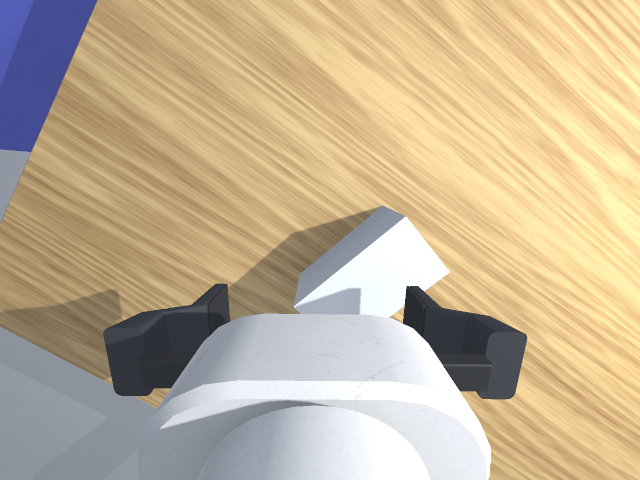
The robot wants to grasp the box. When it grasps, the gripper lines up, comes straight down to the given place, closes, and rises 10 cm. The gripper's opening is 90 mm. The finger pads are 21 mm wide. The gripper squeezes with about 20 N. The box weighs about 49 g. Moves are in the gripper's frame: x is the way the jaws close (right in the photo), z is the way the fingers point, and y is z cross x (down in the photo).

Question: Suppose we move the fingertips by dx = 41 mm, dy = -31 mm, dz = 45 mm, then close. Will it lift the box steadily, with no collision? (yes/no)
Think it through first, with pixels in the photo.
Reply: Open fingertips: [311, 227] and [449, 229]
Their height above the table: 30 mm
Way in: clear.
The fingers overlap it by 25 mm from their tips.
They meet a corner or a slope.
That's too steep for friction to hold.
Answer: no

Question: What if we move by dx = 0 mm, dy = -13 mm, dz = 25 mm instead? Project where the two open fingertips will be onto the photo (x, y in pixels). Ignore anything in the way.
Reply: [241, 262] and [393, 264]
